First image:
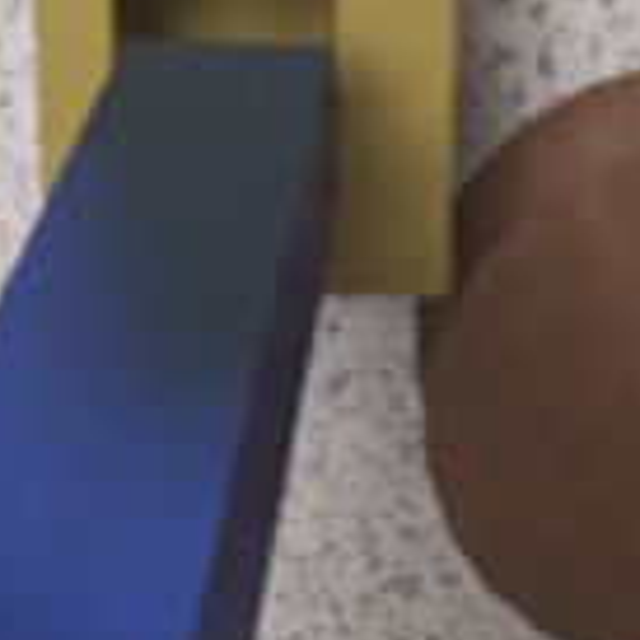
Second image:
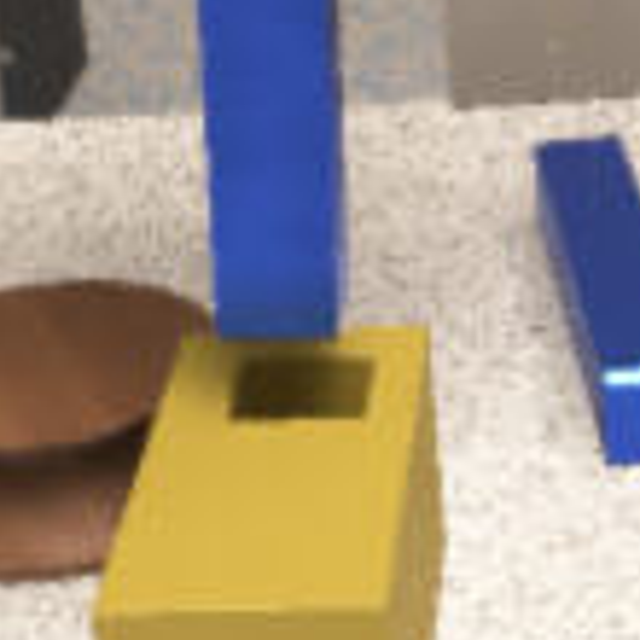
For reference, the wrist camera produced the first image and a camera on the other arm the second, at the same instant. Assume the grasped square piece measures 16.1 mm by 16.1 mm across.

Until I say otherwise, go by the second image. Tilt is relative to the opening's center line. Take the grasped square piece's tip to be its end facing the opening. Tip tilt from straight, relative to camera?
3° toward the camera.
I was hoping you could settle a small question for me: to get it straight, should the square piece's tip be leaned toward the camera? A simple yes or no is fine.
No
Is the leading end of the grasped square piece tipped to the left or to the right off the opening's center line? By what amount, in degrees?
4° left
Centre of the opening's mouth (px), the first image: x=224, y=94
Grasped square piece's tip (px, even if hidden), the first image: x=232, y=134
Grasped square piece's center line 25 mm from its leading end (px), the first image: x=186, y=276
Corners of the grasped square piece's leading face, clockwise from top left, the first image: x=140, y=48, x=321, y=52, x=322, y=218, x=148, y=213
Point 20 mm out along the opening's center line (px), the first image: x=203, y=177
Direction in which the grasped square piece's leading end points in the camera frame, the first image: [0.08, -0.43, 0.90]
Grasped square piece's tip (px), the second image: x=284, y=320
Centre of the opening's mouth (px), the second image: x=302, y=386
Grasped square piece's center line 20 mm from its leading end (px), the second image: x=277, y=178
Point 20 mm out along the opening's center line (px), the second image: x=287, y=251
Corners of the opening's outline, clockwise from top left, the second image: x=243, y=358, x=375, y=353, x=363, y=415, x=225, y=421
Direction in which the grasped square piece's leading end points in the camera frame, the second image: [0.04, 0.95, 0.30]
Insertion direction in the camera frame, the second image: [0.10, 0.93, 0.35]
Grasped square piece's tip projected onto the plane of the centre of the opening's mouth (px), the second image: x=291, y=386
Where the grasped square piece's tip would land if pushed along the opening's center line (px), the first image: x=241, y=95
